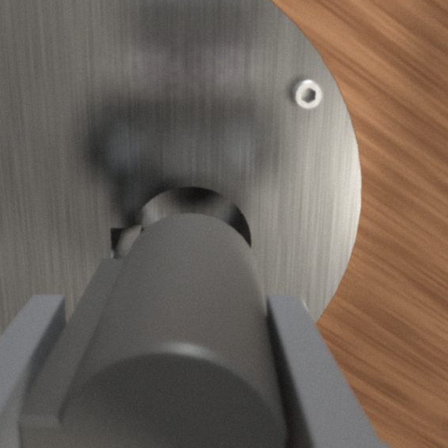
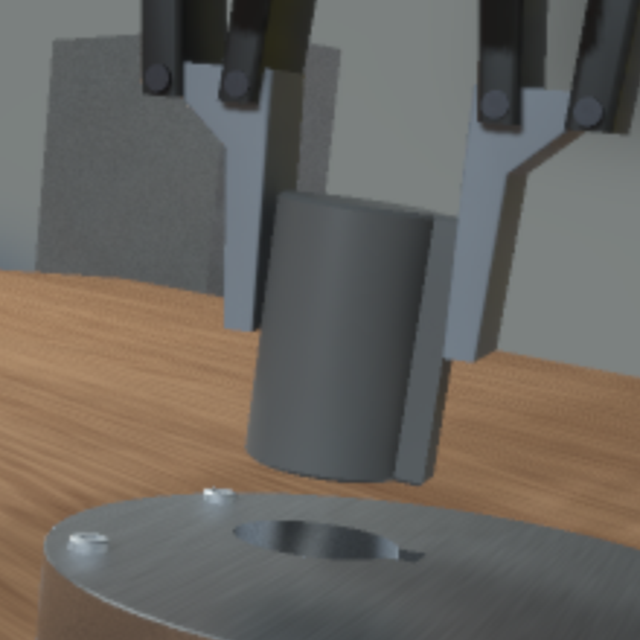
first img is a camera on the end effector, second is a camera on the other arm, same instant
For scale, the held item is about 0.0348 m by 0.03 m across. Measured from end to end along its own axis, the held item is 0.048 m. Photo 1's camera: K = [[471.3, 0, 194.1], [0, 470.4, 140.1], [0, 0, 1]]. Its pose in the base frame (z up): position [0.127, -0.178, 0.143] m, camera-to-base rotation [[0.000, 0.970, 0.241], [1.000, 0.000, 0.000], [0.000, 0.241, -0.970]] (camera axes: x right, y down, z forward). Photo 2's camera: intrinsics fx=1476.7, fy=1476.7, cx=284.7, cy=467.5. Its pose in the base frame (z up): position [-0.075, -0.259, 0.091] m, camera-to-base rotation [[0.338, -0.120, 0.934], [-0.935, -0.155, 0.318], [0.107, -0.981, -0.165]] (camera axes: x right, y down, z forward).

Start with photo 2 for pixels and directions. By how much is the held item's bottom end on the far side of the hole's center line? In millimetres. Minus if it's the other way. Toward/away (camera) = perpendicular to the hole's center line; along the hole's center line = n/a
0
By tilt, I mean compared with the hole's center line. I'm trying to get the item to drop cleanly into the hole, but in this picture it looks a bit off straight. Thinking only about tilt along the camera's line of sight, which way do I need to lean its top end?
Away from the camera
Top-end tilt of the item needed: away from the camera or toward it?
The top end needs tilting 4° away from the camera.
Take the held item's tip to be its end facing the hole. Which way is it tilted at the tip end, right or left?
left
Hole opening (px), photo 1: (190, 244)
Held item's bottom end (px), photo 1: (190, 274)
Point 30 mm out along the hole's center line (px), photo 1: (189, 314)
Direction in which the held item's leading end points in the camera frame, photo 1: [0.05, -0.19, 0.98]
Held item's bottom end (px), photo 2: (324, 462)
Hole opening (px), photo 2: (316, 539)
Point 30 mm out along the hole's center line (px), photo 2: (334, 379)
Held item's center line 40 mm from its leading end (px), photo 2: (356, 246)
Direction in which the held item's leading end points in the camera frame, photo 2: [-0.13, 0.96, 0.23]
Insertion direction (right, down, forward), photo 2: [-0.11, 0.98, 0.16]
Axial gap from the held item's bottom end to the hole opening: 14 mm
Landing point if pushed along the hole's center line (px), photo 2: (316, 538)
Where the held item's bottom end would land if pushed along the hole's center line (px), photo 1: (191, 245)
